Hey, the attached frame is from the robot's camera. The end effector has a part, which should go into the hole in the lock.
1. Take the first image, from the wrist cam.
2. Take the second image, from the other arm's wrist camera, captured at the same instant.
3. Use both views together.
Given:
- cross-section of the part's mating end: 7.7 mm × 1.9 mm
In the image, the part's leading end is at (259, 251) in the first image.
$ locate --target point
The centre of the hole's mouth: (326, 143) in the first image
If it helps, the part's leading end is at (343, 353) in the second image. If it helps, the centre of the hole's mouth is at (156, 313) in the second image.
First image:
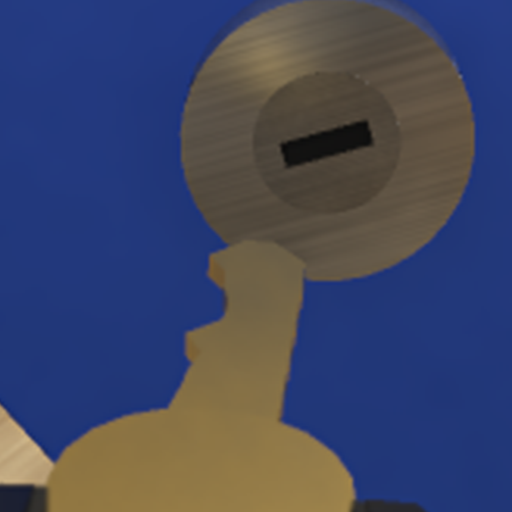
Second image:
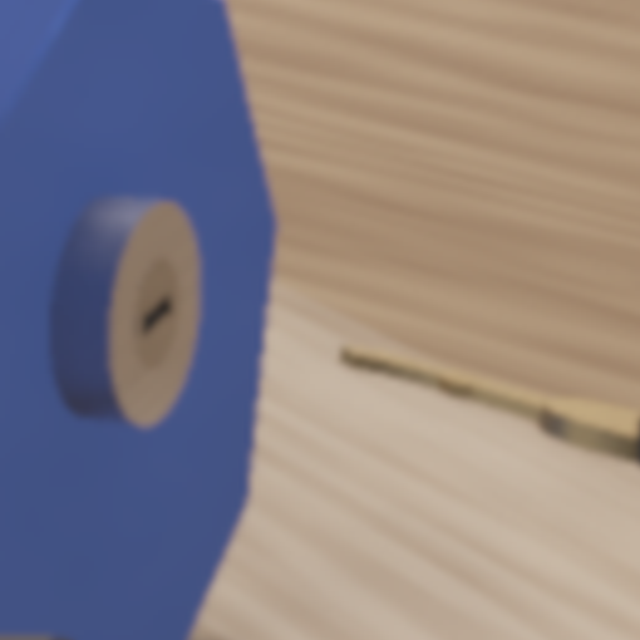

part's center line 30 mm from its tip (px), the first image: (209, 471)
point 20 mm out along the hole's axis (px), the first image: (330, 212)
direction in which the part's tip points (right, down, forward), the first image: [0.15, -0.48, 0.86]
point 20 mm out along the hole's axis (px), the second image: (313, 331)
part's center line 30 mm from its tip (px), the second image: (588, 423)
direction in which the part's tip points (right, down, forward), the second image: [-0.86, -0.25, 0.45]
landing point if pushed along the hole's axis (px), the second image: (137, 330)
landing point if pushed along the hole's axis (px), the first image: (265, 158)

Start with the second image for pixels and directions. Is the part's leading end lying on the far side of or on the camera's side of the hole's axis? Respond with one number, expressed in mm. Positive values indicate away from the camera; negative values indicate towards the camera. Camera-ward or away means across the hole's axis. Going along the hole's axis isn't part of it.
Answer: -5

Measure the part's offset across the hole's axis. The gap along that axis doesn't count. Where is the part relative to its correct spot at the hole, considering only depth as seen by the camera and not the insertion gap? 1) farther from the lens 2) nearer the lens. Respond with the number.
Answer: 2

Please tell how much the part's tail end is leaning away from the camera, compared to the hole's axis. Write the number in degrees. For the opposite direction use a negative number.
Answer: -4

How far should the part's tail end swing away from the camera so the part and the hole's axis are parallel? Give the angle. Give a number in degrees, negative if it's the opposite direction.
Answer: +4

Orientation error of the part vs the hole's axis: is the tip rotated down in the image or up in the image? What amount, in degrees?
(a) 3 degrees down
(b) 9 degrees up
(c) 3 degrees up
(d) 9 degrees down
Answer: b

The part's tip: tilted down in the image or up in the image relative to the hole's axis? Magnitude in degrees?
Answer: up, 9 degrees

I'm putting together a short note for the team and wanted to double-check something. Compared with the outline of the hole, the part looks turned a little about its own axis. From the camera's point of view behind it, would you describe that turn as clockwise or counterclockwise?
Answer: Clockwise
